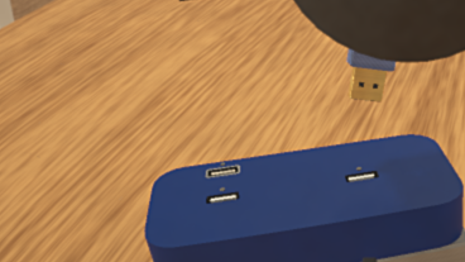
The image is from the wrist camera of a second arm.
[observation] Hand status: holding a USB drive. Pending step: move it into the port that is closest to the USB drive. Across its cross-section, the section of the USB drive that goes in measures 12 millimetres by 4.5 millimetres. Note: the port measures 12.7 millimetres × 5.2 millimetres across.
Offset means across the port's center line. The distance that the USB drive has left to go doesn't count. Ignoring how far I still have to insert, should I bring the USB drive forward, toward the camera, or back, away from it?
I should bring it forward.
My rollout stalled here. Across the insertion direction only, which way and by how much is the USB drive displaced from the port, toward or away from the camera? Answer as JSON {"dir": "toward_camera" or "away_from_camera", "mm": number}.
{"dir": "away_from_camera", "mm": 5.6}
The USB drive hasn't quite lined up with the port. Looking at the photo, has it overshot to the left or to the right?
It has overshot to the right.
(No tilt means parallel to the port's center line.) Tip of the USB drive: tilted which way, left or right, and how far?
13° to the left
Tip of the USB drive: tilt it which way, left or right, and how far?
13° to the right
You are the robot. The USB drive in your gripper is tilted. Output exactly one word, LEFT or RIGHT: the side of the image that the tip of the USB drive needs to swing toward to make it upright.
RIGHT
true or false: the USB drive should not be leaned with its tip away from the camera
false
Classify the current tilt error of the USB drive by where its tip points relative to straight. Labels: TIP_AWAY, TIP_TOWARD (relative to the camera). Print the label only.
TIP_TOWARD
